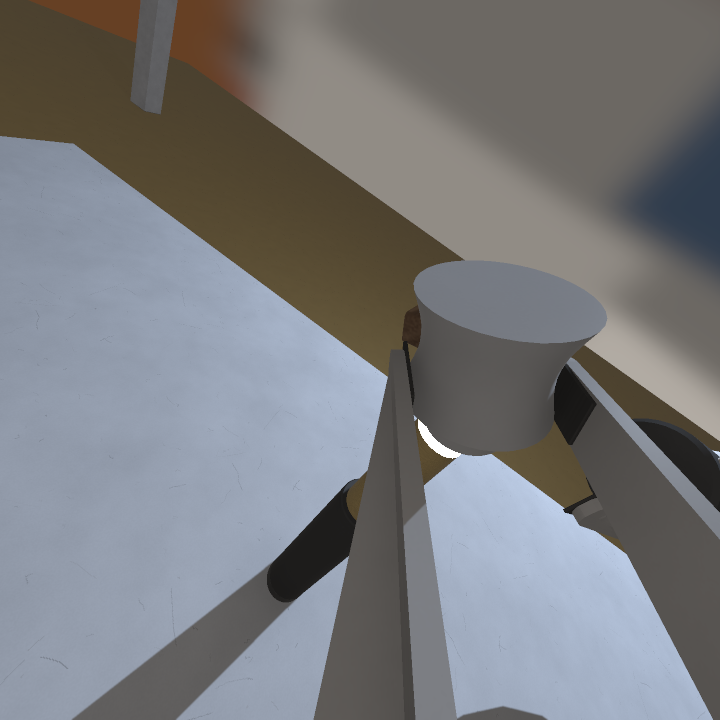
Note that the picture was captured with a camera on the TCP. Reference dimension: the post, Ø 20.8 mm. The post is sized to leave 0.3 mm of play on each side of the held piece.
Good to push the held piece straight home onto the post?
Not yet. Swing the held piece's back end 21 degrees toward the bottom of the picture and 17 degrees further from the camera, pivoting on its leading end. Shift the held piece 3.1 mm toward the top of the picture and 3.7 mm further from the camera. Then slide it straight on.
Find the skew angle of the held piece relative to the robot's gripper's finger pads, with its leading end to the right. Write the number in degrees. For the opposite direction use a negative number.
0
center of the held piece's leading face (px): (464, 423)
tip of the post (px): (440, 434)
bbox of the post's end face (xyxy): [417, 412, 462, 458]
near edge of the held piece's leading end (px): (445, 447)
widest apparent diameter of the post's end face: 56 px
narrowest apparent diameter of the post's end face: 30 px
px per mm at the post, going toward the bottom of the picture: 2.7
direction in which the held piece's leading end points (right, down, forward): [-0.04, 0.81, 0.58]
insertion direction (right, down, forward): [-0.48, 0.69, 0.53]
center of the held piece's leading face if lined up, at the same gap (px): (462, 413)
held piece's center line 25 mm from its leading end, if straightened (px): (515, 377)
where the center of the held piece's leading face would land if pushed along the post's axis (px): (441, 444)
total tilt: 27 degrees
